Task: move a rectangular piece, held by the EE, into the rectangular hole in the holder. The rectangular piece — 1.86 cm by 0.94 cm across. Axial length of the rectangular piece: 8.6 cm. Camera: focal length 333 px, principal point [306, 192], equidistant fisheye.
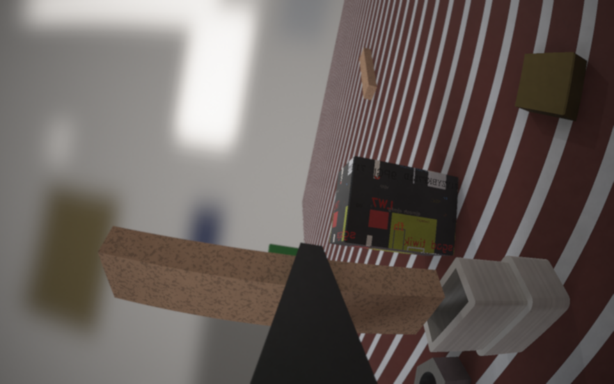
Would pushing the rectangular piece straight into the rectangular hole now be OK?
Yes. It's lined up and straight, so guide it straight in.
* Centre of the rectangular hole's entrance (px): [444, 306]
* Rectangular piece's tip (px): [425, 303]
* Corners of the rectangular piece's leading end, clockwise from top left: [435, 269], [445, 297], [415, 334], [409, 308]
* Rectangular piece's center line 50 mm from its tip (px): [244, 287]
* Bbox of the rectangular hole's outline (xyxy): [424, 267, 468, 342]
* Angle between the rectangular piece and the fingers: 89 degrees
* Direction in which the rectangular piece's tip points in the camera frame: [0.98, 0.15, 0.11]
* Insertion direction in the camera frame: [0.98, 0.16, 0.11]
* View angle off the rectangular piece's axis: 61 degrees
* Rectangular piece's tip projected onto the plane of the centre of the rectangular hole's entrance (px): [443, 304]
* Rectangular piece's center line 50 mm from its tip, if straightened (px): [244, 284]
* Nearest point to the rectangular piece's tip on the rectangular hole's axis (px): [426, 306]
